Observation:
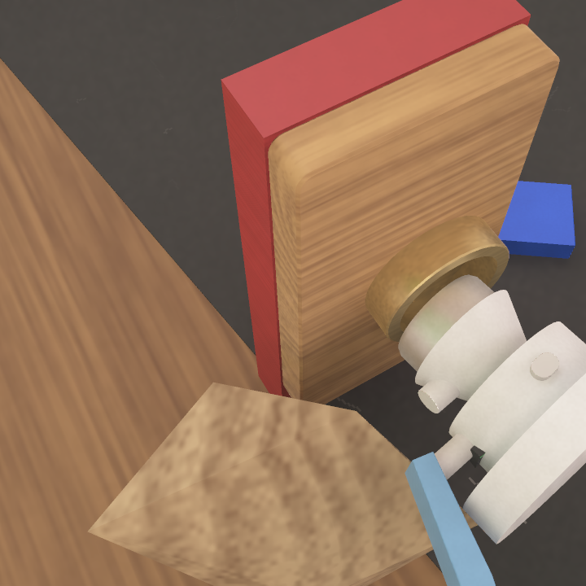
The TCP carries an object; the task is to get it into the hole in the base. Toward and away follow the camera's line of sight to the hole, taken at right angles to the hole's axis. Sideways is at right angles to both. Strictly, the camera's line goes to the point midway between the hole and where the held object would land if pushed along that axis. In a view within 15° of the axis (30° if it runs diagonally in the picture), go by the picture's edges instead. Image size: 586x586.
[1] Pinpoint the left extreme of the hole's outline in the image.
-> [402, 331]
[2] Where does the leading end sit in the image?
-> [436, 313]
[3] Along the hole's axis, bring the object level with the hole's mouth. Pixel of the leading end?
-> [430, 306]
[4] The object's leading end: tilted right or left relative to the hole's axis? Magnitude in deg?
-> 9° left
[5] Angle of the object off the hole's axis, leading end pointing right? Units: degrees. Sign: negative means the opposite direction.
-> -9
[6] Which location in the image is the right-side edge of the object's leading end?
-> [472, 276]
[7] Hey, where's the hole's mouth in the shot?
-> [448, 296]
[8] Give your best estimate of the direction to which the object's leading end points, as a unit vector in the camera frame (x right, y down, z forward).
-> [-0.64, -0.66, 0.39]
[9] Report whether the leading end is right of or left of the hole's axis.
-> left
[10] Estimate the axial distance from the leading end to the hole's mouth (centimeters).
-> 0.22
